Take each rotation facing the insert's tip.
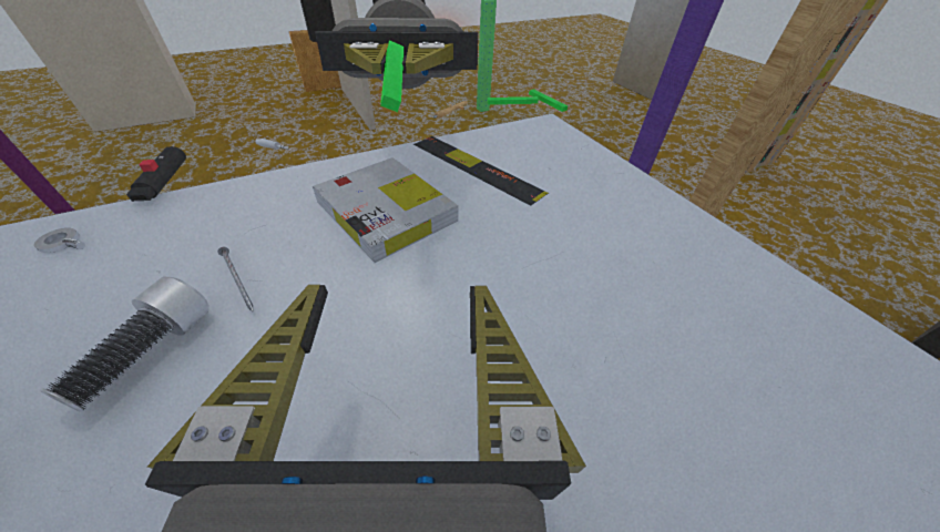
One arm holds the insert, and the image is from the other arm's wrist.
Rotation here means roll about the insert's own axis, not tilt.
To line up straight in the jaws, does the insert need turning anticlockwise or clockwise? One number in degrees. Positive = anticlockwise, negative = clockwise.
23

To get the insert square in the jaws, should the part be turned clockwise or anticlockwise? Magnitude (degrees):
23 degrees anticlockwise
